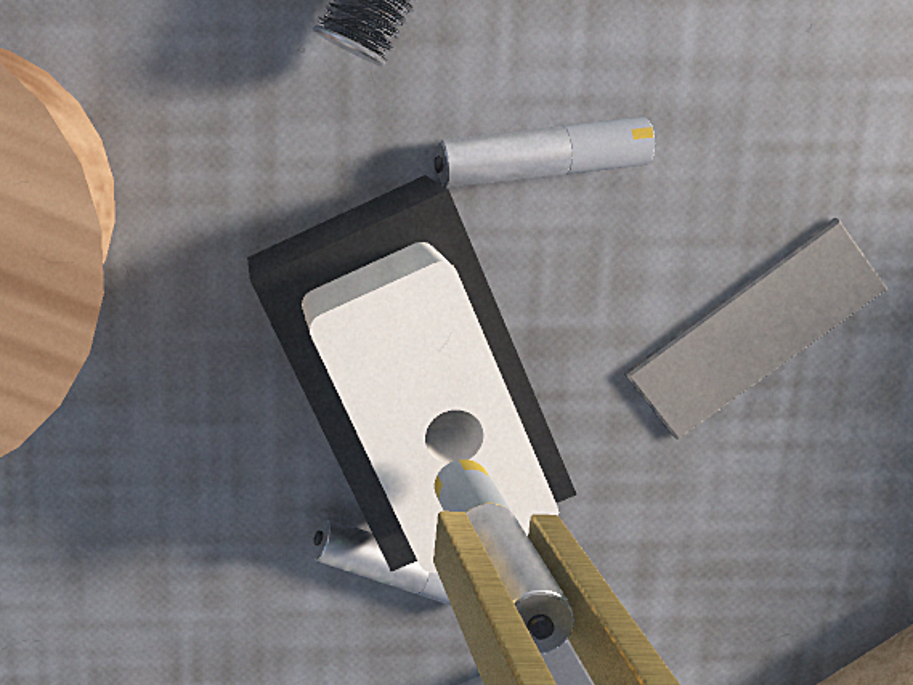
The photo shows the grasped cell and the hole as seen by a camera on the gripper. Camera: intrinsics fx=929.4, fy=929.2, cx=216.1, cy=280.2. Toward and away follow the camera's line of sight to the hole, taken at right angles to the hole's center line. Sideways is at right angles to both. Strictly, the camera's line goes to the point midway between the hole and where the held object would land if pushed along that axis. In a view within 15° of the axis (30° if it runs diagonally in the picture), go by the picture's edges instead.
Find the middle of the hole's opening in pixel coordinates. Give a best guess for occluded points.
(454, 437)
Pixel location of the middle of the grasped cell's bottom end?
(461, 484)
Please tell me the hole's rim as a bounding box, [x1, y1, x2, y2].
[425, 409, 483, 463]
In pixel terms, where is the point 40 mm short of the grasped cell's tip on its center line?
(530, 607)
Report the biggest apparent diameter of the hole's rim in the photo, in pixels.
59 px
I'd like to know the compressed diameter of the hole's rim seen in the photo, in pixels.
53 px
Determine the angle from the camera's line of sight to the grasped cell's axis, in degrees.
30°
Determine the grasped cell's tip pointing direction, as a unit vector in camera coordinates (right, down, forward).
[0.00, -0.24, 0.97]
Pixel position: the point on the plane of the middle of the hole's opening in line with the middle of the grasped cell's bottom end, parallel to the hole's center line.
(453, 468)
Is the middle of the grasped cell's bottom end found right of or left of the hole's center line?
Left
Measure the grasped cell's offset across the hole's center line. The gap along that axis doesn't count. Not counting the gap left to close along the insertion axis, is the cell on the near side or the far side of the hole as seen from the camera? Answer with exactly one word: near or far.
far
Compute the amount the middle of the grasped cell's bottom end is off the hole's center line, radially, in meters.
0.0066 m
